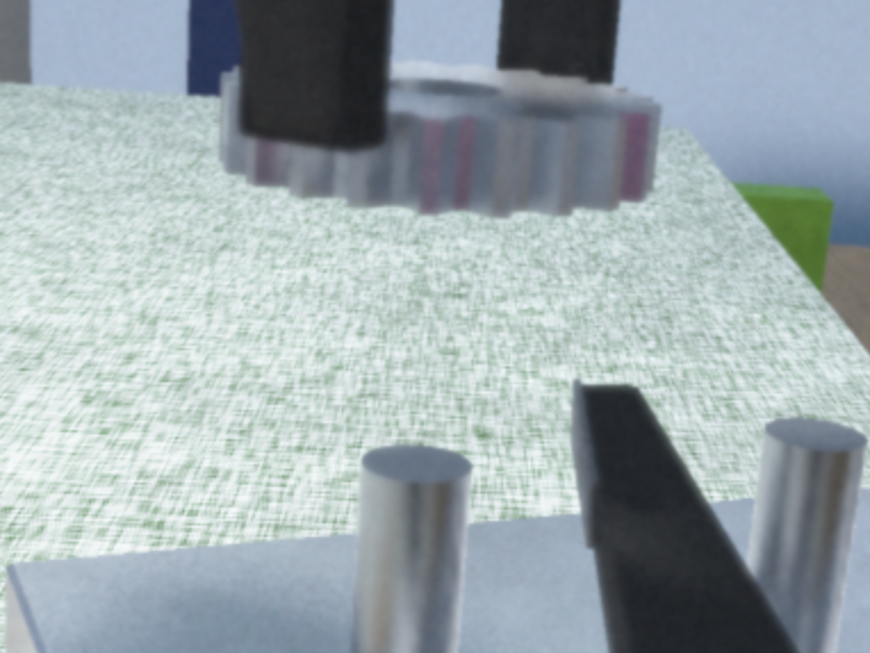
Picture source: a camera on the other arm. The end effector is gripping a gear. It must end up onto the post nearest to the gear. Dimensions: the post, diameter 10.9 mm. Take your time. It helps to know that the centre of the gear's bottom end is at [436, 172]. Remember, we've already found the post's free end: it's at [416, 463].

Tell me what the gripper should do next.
It's lined up and straight, so push it straight on.
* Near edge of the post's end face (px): [415, 482]
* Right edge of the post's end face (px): [472, 466]
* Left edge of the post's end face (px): [361, 459]
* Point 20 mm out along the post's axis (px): [429, 263]
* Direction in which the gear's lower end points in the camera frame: [-0.06, 0.95, 0.29]
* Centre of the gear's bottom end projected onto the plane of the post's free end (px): [416, 463]
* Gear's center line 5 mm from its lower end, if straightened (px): [439, 118]
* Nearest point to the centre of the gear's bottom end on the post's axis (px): [436, 172]
